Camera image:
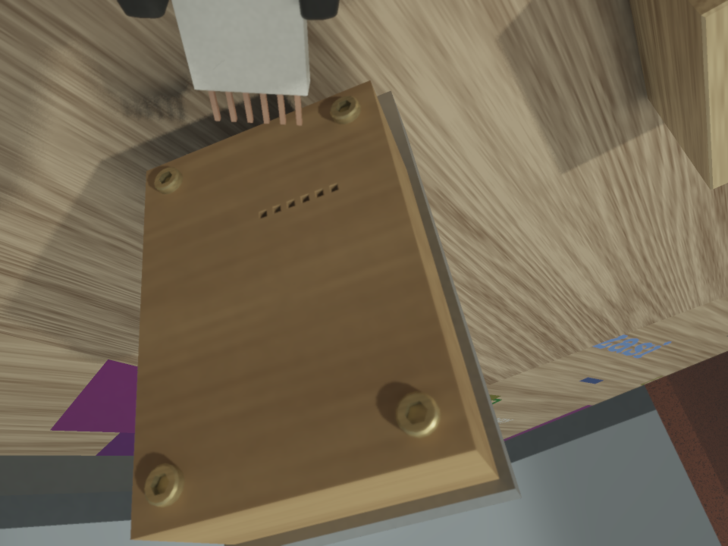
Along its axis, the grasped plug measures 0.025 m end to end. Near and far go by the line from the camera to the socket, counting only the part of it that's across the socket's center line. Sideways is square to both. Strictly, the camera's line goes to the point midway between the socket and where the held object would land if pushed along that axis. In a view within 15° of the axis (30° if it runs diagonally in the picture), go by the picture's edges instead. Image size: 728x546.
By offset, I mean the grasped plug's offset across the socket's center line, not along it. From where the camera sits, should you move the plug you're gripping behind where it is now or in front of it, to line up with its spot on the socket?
In front

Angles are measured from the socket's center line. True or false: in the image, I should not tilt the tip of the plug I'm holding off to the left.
True

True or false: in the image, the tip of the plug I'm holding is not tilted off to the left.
False

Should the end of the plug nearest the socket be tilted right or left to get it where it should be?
right

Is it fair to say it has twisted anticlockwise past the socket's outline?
No
